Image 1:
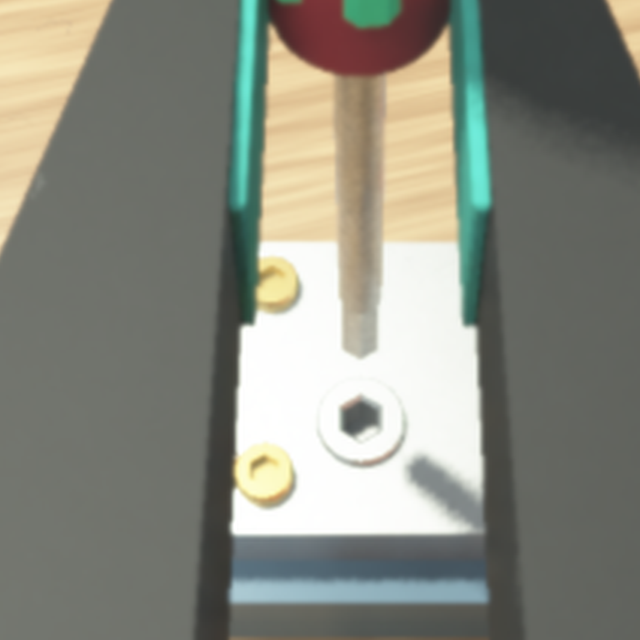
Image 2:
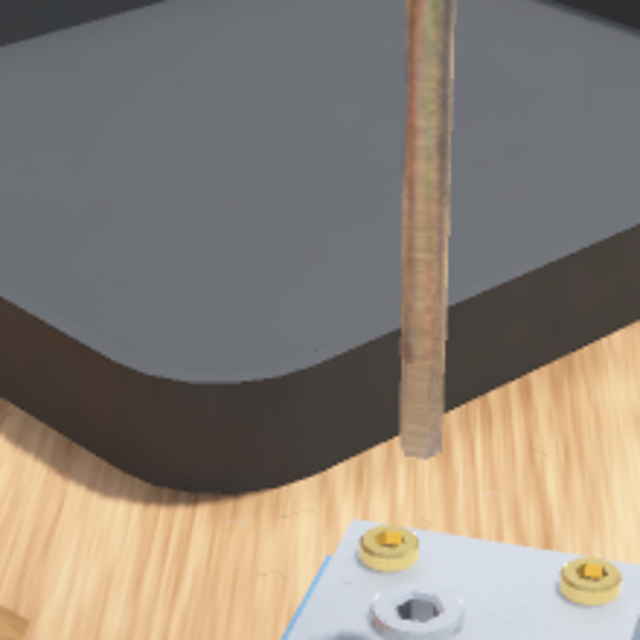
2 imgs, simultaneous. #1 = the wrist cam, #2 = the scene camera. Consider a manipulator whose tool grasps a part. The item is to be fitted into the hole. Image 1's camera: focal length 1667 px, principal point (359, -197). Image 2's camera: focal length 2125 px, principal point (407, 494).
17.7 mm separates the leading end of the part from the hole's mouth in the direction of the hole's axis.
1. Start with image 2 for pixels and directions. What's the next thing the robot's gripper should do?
It's lined up and straight, so slide it straight in.
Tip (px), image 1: (360, 341)
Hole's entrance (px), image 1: (360, 418)
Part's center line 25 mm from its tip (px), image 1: (360, 209)
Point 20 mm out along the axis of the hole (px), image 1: (361, 330)
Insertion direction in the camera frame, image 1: [0.00, 0.69, 0.73]
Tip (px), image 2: (420, 450)
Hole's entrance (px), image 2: (417, 606)
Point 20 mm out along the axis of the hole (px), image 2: (422, 429)
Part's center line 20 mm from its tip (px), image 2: (425, 255)
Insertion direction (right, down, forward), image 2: [-0.02, 0.85, 0.53]
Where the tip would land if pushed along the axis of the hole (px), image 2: (417, 606)
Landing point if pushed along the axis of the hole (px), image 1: (360, 419)
